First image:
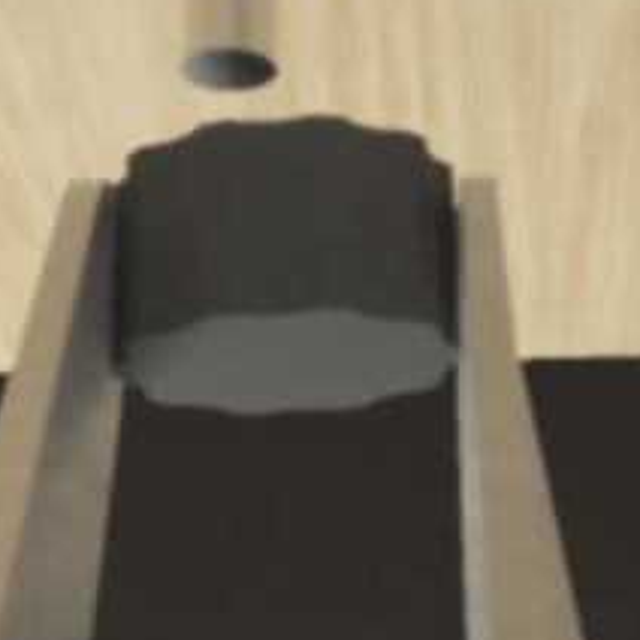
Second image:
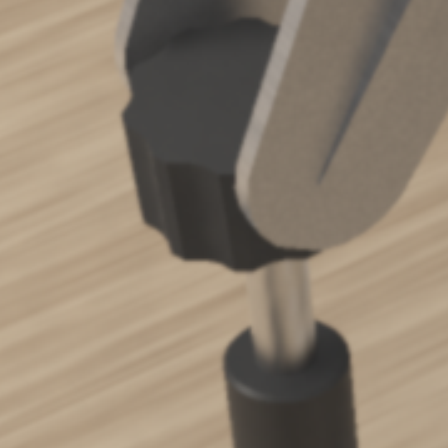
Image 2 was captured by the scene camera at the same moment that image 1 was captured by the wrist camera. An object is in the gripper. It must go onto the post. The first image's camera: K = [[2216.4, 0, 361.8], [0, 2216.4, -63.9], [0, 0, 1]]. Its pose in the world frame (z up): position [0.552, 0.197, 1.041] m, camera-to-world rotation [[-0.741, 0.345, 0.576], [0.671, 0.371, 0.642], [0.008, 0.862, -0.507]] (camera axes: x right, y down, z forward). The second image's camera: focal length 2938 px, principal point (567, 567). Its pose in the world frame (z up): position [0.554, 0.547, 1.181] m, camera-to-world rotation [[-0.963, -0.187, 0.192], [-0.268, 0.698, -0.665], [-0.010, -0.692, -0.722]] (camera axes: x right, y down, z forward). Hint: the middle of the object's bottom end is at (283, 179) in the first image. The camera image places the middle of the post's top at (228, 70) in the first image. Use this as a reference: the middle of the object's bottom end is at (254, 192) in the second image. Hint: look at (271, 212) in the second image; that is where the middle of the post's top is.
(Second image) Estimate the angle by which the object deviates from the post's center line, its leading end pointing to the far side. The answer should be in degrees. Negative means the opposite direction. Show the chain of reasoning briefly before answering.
Leading end at (254, 192)
10 mm back along its center line: (243, 124)
If it were straight, that would be at (246, 120)
The difference has a component of 3.2 px to the near side
At about 5.58 px/mm, that's 3.2 / 5.58 = 0.6 mm
Its rear end leans asin(0.6 / 10) = 3° that way, so its leading end points to the far side
Answer: +3

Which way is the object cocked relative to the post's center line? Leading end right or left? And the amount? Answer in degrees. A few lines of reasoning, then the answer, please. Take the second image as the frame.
Leading end at (254, 192)
10 mm back along its center line: (243, 124)
If it were straight, that would be at (246, 120)
The difference has a component of 3.1 px left
At about 9.13 px/mm, that's 3.1 / 9.13 = 0.3 mm
Its rear end leans asin(0.3 / 10) = 2° that way, so its leading end points right
Answer: 2 degrees right

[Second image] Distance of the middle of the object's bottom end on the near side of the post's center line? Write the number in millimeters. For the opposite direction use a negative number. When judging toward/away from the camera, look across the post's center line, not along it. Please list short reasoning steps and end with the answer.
The second image: leading end at (254, 192), post at (271, 212)
The first image: leading end at (283, 179), post at (228, 70)
Let g be the gap along the axis, d the offset away from the second image's camera, and s the offset to the right in the second image
s ≈ -1.6 mm
In the second image it looks 2.5 mm out along the axis: 0.78 g + 0.63 d = 2.5
In the first image it looks 4.3 mm across the axis (right is positive): -0.94 d + 0.35 s = 4.3
Solving: g = 7.4 mm, d = -5.2 mm
Answer: +5.2
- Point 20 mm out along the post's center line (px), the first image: (222, 320)
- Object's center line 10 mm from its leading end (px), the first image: (287, 306)
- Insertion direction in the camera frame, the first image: [-0.01, -0.86, 0.51]
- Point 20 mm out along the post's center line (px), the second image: (256, 72)
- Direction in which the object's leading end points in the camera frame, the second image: [0.04, 0.64, 0.76]
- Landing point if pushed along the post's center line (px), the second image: (260, 243)
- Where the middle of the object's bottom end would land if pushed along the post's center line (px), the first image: (284, 91)
